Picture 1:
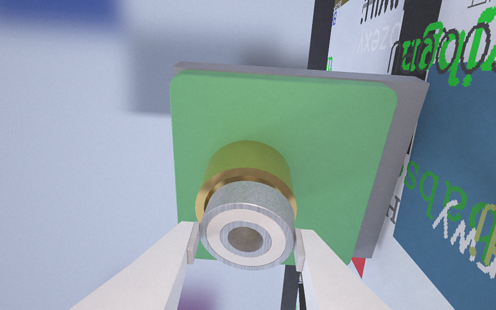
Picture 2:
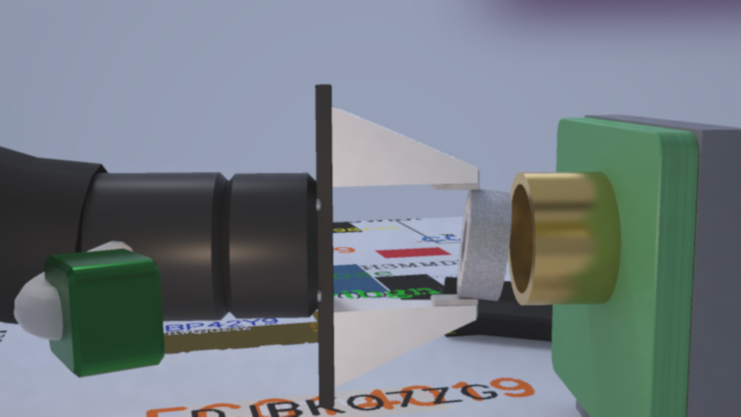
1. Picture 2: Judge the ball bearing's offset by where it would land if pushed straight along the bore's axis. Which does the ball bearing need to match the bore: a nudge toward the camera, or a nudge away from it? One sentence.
It needs a nudge away from the camera.
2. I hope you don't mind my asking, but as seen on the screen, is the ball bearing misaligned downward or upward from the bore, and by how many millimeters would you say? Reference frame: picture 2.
Downward, 3 mm
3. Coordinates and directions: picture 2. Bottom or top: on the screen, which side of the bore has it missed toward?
bottom
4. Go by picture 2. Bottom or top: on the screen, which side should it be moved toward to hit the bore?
top
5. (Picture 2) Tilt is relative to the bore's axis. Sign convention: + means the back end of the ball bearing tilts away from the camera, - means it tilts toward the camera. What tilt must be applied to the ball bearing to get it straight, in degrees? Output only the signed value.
-5
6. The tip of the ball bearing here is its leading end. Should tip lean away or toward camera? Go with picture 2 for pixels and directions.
away
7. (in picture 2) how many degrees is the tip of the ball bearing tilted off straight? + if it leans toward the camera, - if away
+5°
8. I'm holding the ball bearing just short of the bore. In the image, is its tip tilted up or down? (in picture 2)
Down
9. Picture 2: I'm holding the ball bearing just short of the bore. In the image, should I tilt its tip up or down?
Up
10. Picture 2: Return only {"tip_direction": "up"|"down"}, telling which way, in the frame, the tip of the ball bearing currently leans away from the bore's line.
{"tip_direction": "down"}
